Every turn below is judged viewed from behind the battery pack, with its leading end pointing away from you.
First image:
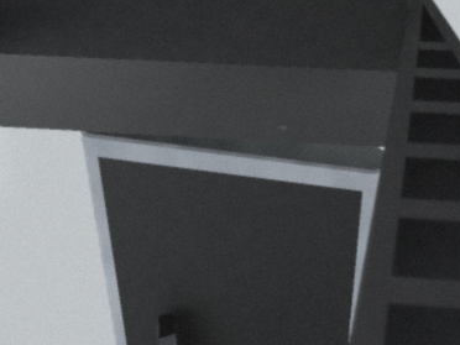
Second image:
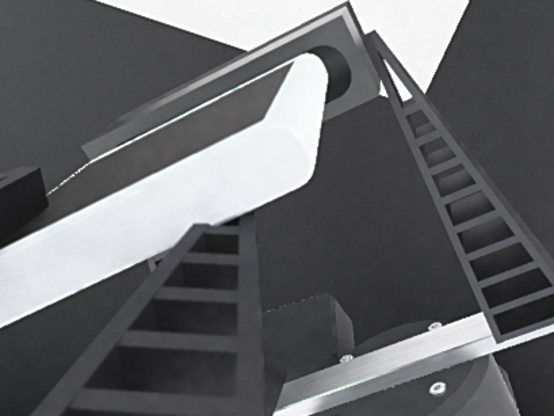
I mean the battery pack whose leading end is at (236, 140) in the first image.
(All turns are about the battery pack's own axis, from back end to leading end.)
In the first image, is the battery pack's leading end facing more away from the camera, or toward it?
Toward

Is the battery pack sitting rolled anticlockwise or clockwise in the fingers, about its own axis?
Anticlockwise

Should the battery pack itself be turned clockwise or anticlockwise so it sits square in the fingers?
Clockwise
